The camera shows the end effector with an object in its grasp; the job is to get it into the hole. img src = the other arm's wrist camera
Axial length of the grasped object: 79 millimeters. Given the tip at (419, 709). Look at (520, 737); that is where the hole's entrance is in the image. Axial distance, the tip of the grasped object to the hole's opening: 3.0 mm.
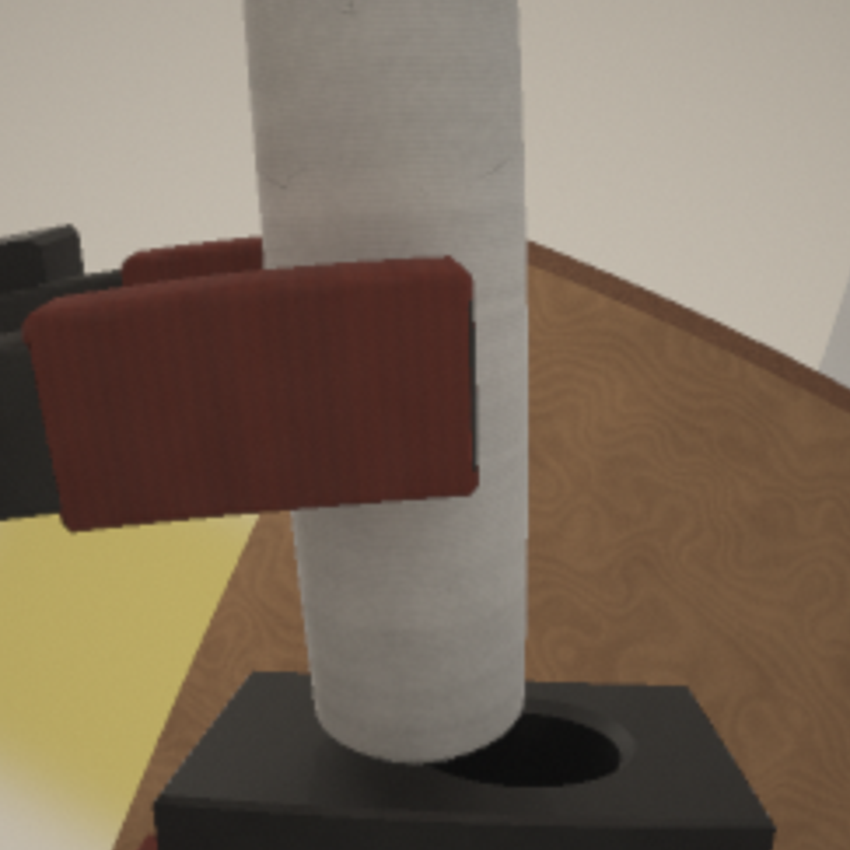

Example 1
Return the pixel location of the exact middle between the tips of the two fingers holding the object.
(442, 331)
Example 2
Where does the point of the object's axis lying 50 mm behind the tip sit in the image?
(388, 141)
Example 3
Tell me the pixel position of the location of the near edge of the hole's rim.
(524, 781)
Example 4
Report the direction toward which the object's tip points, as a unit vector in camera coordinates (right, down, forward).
[0.05, 0.85, 0.52]
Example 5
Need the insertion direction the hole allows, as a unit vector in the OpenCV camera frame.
[-0.01, 0.96, 0.28]
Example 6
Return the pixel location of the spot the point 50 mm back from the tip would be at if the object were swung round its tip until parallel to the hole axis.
(427, 160)
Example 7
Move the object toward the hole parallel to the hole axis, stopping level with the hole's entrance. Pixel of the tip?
(419, 738)
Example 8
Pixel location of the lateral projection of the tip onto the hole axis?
(521, 708)
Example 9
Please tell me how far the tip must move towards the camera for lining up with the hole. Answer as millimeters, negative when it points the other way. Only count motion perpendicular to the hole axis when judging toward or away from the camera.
-1.2
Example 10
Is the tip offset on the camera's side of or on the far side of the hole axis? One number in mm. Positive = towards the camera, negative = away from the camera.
+1.2
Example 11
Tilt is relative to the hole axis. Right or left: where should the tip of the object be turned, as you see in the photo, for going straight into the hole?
left
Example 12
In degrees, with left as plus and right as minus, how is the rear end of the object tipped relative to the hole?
+2°
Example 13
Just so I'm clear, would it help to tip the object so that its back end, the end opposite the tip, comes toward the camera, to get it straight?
No
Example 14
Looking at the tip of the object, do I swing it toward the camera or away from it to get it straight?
Toward
